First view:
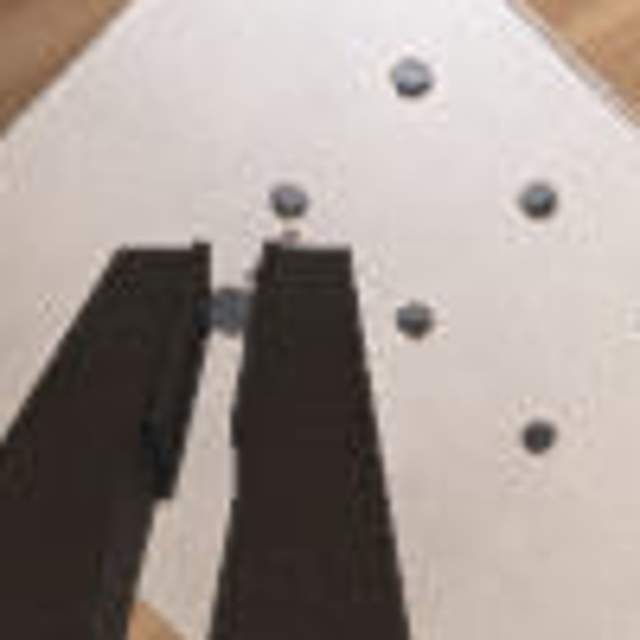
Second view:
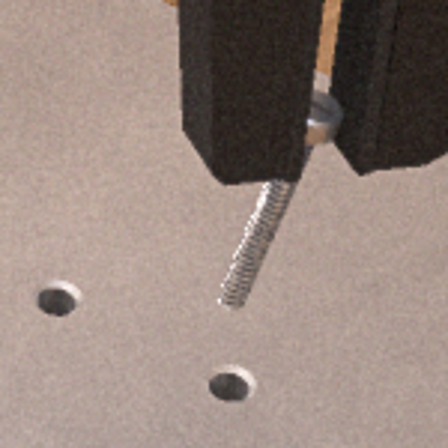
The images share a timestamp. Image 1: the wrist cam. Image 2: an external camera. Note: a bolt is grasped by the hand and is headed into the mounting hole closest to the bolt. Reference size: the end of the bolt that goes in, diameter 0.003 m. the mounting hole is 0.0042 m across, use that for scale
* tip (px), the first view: x=293, y=241
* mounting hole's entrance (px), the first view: x=287, y=204
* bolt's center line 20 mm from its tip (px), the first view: x=245, y=297
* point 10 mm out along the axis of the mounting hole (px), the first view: x=279, y=226
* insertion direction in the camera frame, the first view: [0.00, -0.21, 0.98]
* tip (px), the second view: x=230, y=301
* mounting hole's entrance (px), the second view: x=230, y=383
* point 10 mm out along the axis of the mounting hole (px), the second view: x=248, y=314
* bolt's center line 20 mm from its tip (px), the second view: x=298, y=145
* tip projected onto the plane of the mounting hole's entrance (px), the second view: x=211, y=373
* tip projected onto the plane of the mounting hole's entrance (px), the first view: x=300, y=218
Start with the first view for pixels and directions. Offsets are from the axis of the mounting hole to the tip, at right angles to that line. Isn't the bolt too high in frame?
No
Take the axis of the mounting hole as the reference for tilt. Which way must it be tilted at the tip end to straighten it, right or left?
left
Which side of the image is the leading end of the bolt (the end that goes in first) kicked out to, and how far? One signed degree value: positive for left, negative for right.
-9°
